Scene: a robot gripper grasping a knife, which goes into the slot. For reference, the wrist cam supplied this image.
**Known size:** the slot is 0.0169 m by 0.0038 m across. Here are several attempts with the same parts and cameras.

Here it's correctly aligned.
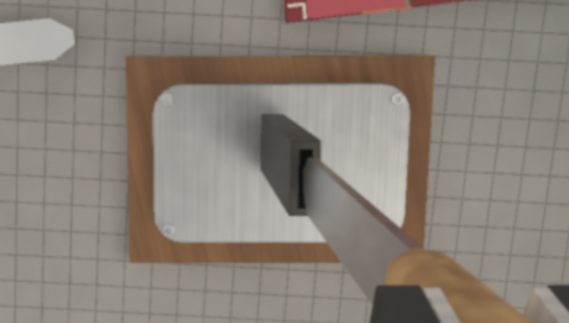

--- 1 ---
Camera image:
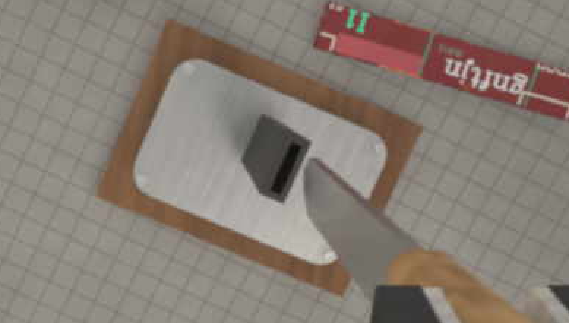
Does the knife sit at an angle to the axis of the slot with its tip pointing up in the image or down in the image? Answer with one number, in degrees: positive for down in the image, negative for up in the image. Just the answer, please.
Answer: -2
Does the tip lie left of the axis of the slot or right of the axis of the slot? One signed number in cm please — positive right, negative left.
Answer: 0.1
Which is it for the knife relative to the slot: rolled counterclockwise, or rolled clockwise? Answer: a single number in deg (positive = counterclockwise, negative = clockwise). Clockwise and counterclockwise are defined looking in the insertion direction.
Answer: 23
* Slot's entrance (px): (285, 168)
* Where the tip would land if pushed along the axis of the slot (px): (290, 164)
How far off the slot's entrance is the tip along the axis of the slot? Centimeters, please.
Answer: Can't tell exactly when looking along the axis: probably 1.8 to 3.7 cm. A look from the side would settle it.

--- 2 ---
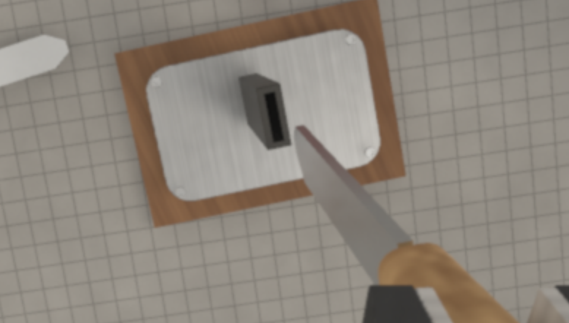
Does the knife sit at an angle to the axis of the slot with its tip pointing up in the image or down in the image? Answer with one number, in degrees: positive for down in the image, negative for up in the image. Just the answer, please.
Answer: -6
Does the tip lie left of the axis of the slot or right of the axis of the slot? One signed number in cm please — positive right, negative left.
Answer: 0.0
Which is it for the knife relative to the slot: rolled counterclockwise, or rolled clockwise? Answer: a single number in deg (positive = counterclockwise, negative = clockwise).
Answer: 0
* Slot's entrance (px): (274, 117)
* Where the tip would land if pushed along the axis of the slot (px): (275, 125)
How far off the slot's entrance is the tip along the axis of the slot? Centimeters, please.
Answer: Can't tell exactly when looking along the axis: probably 3.2 to 5.3 cm. A look from the side would settle it.

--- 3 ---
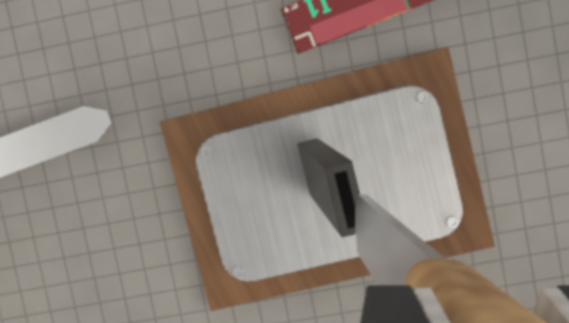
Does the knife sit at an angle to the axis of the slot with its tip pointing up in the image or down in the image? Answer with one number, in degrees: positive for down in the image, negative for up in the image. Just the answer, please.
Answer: 4
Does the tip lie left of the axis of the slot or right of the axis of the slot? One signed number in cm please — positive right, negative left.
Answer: 0.1
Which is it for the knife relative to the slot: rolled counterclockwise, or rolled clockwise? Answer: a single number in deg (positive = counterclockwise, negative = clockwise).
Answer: -15
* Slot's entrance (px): (347, 199)
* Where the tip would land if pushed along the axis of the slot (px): (349, 210)
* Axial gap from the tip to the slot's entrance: 1.0 cm

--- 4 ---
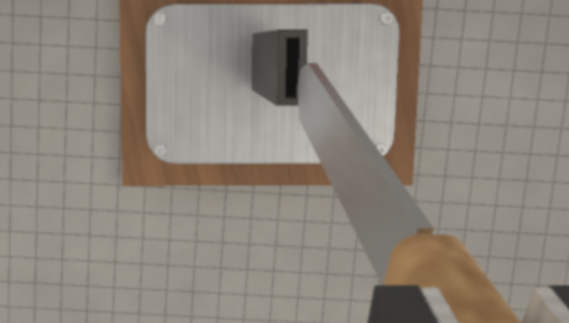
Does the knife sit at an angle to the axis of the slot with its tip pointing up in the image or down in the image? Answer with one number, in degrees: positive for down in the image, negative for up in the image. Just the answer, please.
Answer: -18
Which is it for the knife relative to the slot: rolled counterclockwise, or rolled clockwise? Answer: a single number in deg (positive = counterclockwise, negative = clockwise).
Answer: -2
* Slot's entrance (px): (292, 68)
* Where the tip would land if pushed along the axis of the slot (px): (292, 77)
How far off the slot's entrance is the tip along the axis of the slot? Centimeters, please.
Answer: Can't tell exactly when looking along the axis: probably 0.8 to 2.6 cm. A look from the side would settle it.

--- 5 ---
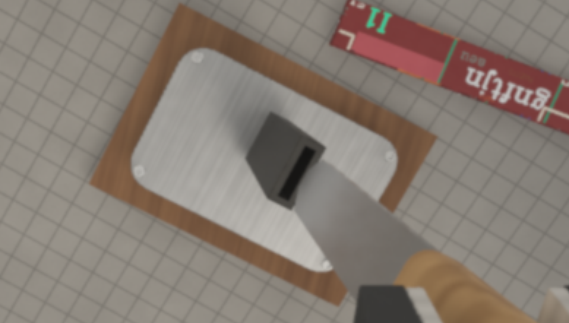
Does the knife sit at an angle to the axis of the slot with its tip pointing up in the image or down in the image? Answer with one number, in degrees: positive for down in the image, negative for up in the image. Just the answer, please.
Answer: 0
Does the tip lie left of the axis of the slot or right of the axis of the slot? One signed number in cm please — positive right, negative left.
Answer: 0.0
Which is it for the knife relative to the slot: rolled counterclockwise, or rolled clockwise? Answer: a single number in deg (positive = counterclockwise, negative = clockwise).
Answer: 0
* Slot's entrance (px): (296, 173)
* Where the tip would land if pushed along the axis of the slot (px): (297, 171)
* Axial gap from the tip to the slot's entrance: 1.0 cm

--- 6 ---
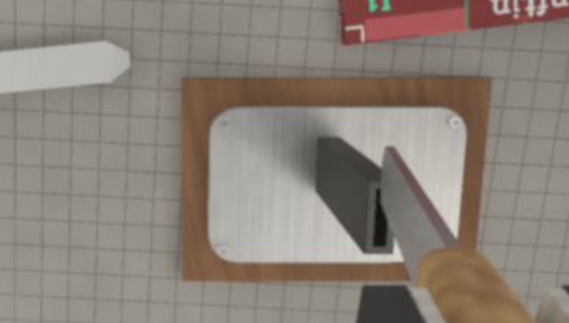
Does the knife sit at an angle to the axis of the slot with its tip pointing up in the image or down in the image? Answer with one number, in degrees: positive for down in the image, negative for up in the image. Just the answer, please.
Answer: 0
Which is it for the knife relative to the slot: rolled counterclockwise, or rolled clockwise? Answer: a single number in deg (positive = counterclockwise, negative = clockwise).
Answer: 0
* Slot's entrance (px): (381, 218)
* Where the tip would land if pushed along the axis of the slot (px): (382, 166)
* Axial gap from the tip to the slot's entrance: 0.1 cm
